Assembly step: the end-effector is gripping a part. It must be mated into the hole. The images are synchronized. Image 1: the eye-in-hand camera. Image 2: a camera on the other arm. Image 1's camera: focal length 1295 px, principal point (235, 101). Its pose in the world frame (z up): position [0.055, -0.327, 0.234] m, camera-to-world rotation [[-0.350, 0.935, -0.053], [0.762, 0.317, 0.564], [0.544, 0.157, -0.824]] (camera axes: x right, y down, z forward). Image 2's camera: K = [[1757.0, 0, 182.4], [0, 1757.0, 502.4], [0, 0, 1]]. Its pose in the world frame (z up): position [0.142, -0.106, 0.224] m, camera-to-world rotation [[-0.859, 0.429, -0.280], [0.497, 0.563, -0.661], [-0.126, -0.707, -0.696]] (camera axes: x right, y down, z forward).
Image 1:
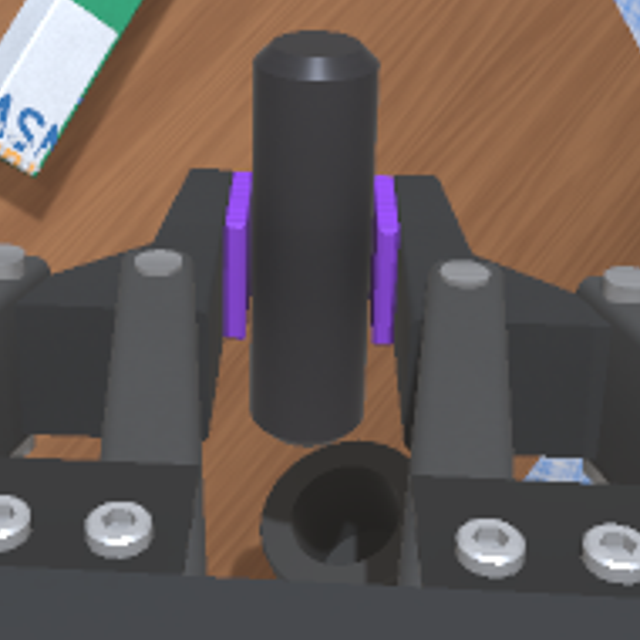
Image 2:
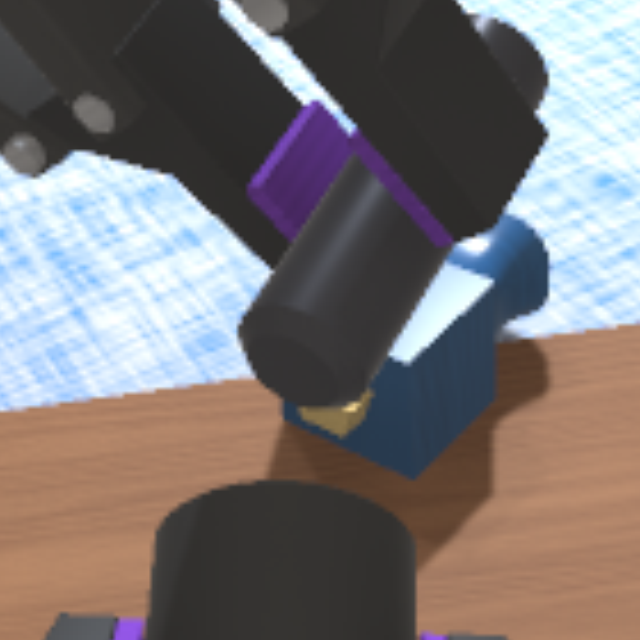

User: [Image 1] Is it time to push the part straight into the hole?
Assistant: Not yet. Tilt the part's tail end 21° to the left and 14° nearer to the camera, pivoting on its tip. Then guide it straight in.
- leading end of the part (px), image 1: (306, 423)
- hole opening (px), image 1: (345, 514)
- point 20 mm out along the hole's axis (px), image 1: (306, 421)
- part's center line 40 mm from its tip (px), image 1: (314, 117)
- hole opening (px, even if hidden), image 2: (284, 549)
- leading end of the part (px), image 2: (292, 372)
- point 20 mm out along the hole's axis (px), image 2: (293, 370)
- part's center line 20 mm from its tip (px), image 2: (381, 232)
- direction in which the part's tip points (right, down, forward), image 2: [-0.48, 0.74, -0.47]
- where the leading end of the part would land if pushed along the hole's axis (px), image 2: (283, 549)
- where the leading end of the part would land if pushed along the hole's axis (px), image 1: (344, 514)
